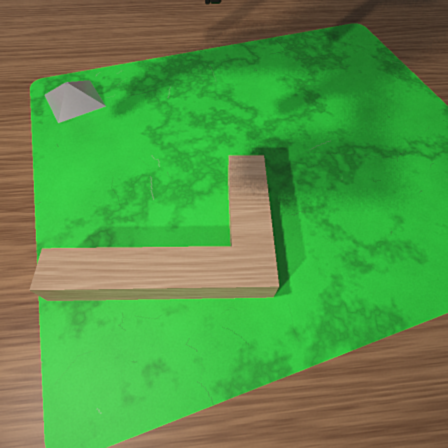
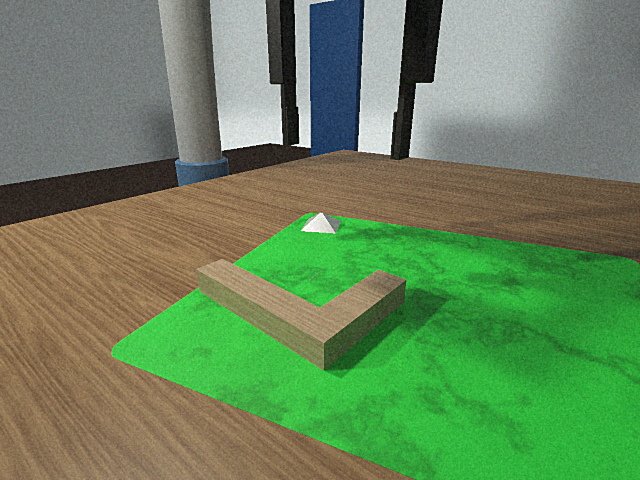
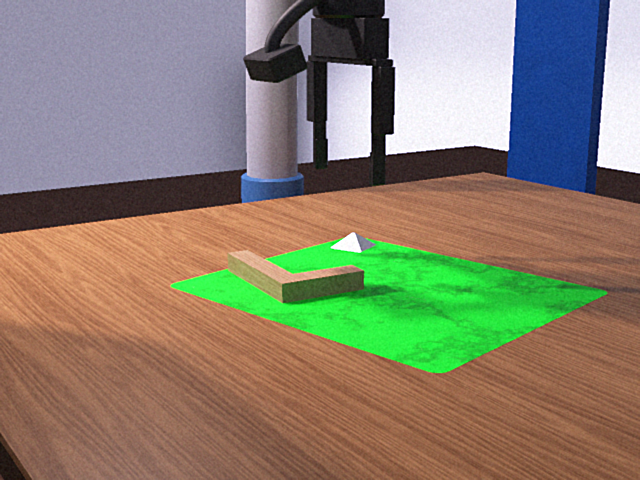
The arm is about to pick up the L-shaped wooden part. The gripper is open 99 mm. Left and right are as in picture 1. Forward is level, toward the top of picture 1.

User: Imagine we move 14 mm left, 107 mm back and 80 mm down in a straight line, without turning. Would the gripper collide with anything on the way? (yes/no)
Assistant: yes
